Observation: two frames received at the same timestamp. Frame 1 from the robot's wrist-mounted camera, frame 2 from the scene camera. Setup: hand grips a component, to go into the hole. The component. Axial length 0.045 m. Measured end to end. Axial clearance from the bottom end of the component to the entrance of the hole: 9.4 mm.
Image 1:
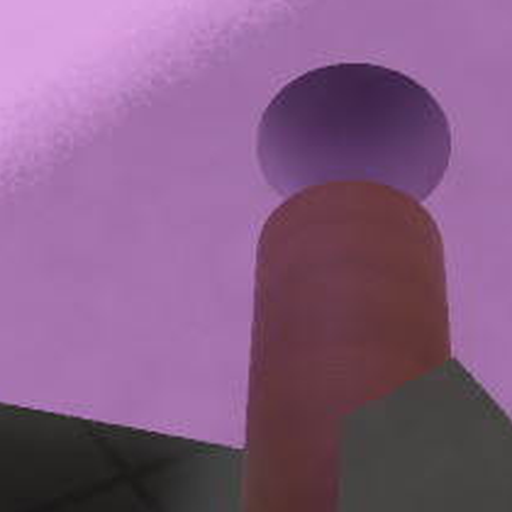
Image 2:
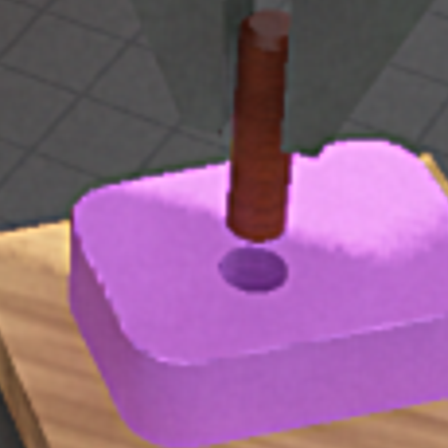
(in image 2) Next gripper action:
It's lined up and straight, so push it straight in.
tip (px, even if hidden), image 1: [350, 239]
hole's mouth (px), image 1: [353, 146]
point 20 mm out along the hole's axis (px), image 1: [354, 358]
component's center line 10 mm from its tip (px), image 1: [350, 352]
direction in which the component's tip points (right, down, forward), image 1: [-0.01, -0.60, 0.80]
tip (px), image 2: [255, 228]
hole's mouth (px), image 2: [253, 269]
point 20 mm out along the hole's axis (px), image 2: [260, 182]
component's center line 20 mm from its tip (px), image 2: [262, 139]
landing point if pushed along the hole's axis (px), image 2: [252, 269]
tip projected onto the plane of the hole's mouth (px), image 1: [350, 148]
